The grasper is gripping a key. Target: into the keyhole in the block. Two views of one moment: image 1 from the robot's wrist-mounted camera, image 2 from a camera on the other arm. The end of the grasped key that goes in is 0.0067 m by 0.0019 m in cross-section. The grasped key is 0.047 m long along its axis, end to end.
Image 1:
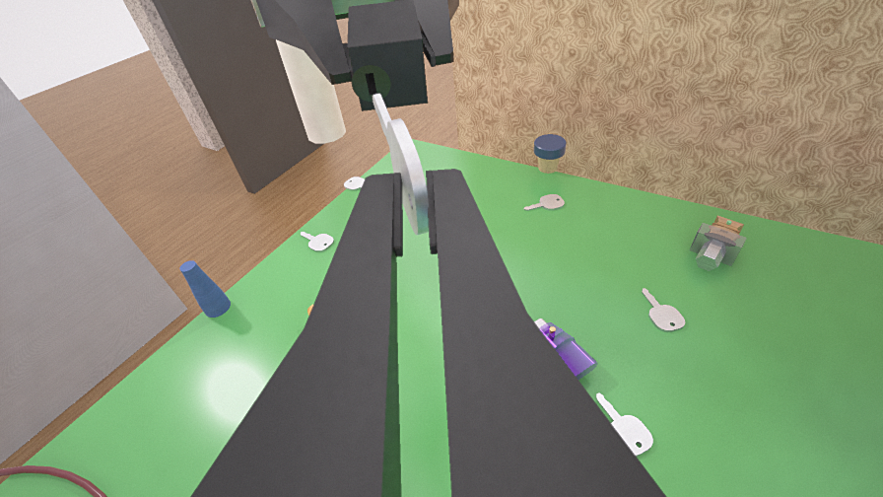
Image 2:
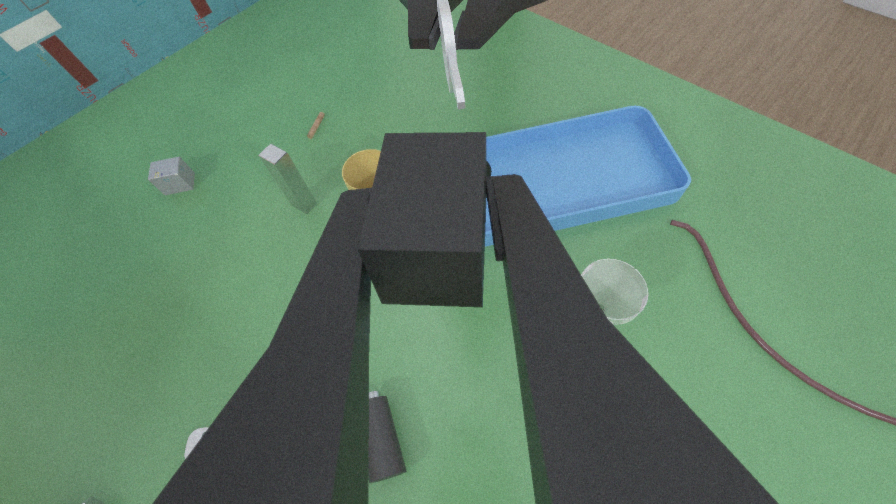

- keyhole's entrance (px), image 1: [371, 84]
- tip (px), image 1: [375, 98]
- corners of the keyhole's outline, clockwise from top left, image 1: [364, 73], [373, 72], [377, 94], [369, 95]
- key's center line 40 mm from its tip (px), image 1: [414, 195]
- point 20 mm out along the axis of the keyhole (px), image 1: [372, 117]
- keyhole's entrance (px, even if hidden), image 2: [466, 171]
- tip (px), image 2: [461, 105]
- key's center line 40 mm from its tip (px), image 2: [446, 37]
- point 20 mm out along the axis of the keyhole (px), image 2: [469, 118]
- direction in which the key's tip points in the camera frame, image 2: [0.10, 0.76, -0.64]
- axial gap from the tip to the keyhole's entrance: 19 mm
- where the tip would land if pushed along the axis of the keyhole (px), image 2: [456, 155]
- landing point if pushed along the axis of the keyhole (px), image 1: [374, 67]

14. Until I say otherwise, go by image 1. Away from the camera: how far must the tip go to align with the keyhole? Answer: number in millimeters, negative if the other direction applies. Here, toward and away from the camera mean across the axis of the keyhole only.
6

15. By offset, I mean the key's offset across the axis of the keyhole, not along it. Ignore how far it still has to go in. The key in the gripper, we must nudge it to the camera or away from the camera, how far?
Away from the camera, 6 mm.

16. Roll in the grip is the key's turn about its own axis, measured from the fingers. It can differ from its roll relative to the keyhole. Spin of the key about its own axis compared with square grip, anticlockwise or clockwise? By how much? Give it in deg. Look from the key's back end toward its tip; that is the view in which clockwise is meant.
clockwise, 2.0 deg

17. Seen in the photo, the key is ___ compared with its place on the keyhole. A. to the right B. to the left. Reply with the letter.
A

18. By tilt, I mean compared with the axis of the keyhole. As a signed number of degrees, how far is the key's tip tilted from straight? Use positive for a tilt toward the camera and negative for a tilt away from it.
+3.6°

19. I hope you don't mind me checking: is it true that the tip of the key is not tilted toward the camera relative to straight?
No

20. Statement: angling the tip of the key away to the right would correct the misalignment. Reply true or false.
true

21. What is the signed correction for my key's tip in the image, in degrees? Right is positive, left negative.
11.4°
